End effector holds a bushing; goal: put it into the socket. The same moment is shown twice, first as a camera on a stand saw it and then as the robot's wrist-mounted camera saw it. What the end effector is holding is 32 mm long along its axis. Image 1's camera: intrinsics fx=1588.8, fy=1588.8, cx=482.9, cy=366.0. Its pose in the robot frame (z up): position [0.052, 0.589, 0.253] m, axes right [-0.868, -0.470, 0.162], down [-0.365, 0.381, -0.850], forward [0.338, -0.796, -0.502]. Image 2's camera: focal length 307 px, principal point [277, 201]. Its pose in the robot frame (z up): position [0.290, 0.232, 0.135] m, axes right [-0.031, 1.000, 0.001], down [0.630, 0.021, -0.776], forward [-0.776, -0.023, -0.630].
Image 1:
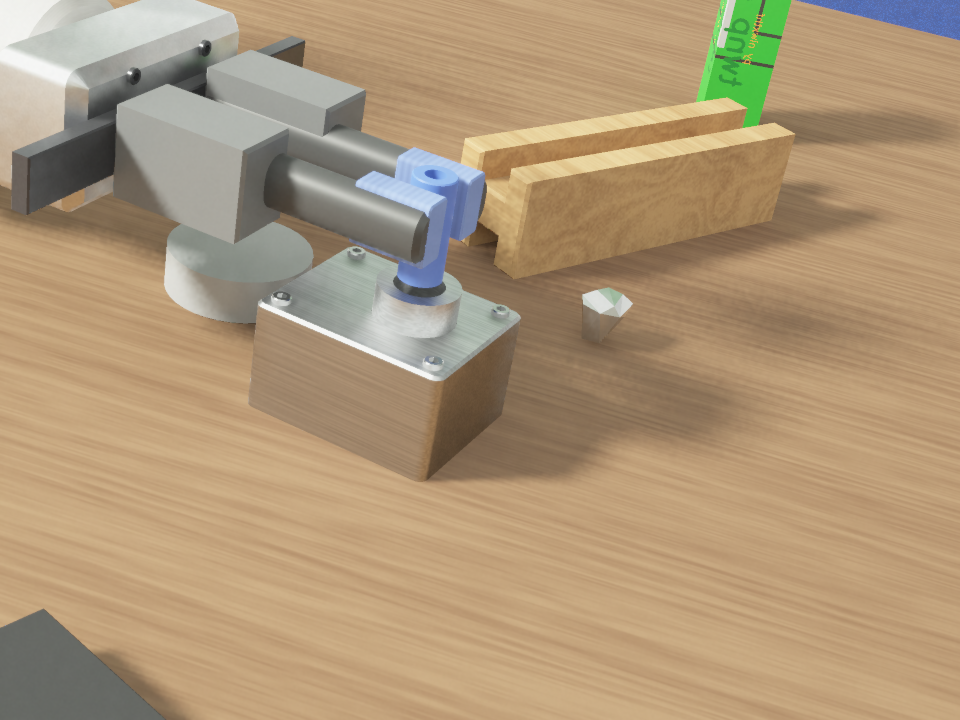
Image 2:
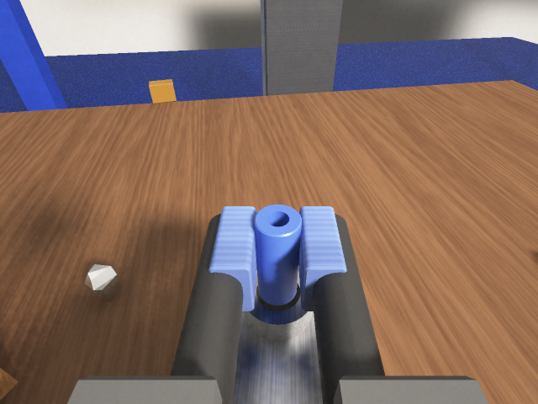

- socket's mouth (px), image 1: [419, 284]
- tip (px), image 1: [419, 276]
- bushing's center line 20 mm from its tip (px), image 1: [429, 212]
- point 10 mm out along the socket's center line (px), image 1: [424, 253]
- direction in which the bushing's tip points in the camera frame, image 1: [-0.16, 0.85, 0.50]
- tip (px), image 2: [277, 288]
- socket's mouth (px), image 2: [278, 291]
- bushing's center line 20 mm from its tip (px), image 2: [277, 247]
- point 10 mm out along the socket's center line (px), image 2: [278, 272]
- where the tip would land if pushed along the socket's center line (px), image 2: [277, 292]
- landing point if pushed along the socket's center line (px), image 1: [418, 283]
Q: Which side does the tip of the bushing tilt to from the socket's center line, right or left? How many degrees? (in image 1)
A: 0 deg
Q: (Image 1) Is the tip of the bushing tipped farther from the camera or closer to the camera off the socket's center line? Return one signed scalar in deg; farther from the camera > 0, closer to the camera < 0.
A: 0
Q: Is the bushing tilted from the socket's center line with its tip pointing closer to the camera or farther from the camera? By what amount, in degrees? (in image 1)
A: 0 deg
